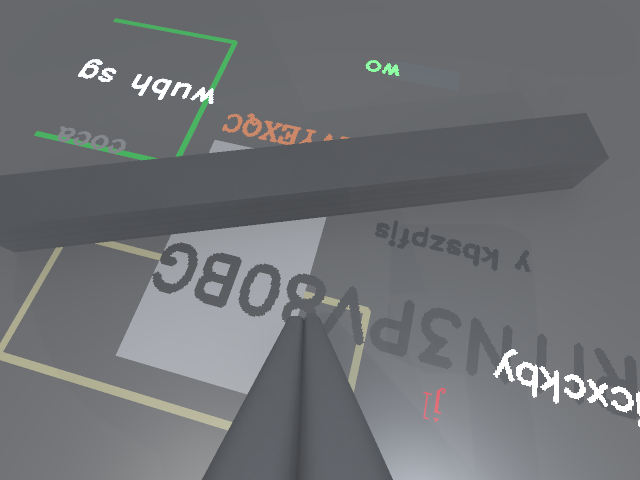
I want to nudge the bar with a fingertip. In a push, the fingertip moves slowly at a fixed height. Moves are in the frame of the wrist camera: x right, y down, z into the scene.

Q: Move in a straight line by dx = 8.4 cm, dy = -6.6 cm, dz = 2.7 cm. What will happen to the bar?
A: It slides, and turns counterclockwise by about 10° (seen from above).
